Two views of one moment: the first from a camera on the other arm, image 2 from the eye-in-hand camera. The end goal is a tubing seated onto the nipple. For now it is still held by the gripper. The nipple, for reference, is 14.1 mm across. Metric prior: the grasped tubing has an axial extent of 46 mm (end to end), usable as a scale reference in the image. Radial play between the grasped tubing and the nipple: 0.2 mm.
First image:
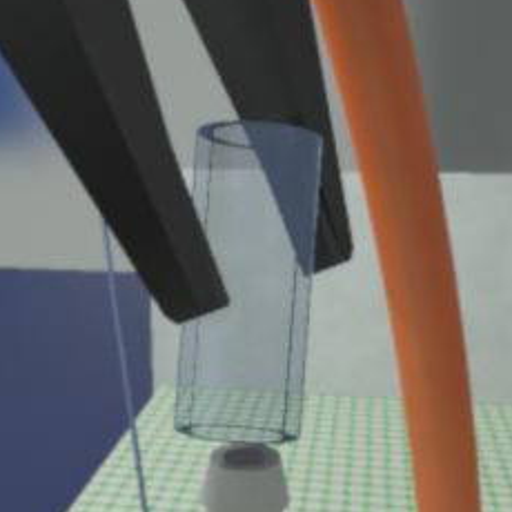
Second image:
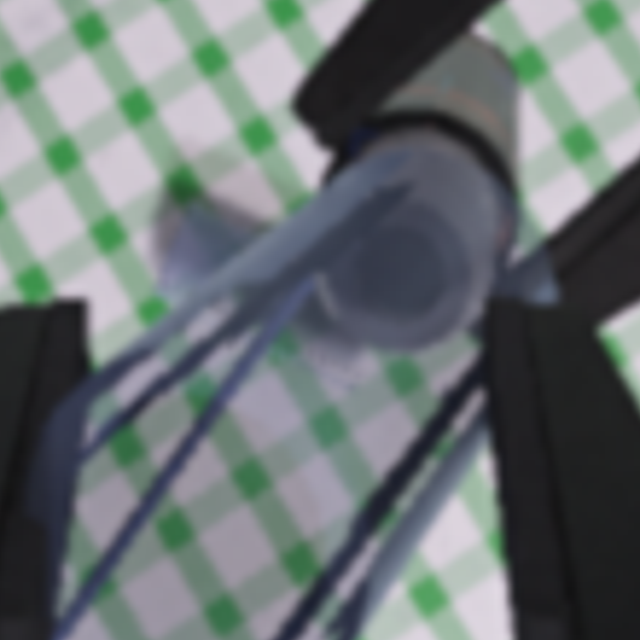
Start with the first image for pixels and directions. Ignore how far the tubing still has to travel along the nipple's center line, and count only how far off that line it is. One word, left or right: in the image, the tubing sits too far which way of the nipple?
left

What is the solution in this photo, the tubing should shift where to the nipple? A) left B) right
B

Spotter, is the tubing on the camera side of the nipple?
Yes

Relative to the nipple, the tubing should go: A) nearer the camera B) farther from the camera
B

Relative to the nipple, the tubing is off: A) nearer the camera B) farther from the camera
A

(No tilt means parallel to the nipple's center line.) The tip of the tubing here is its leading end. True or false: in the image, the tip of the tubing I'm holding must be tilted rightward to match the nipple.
True

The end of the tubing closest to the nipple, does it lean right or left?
It leans left.

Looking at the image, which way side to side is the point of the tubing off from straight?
Left

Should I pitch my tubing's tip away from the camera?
Yes.

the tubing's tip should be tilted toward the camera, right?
no
